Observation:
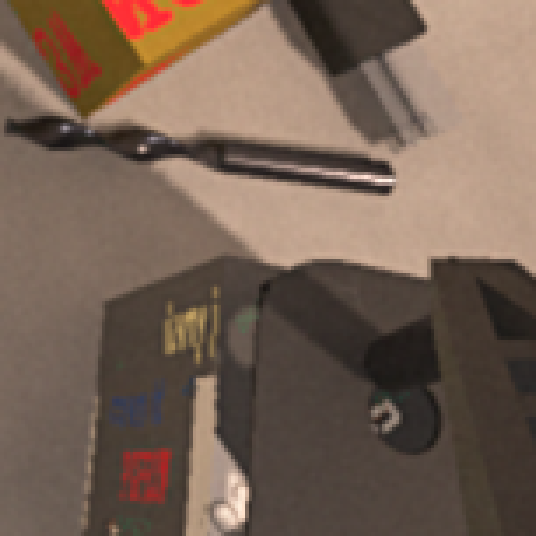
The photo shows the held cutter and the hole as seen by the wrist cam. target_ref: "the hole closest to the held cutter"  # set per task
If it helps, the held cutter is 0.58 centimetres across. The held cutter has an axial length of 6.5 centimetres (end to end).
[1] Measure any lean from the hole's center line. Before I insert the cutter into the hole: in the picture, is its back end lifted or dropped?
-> Lifted
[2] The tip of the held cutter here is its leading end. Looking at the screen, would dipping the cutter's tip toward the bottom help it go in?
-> No
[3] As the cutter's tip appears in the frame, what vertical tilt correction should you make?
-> Tip tilted up
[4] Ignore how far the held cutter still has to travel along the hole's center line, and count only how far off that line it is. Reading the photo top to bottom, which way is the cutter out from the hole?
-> Toward the top
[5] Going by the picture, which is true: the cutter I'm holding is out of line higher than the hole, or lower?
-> higher
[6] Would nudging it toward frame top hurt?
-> Yes
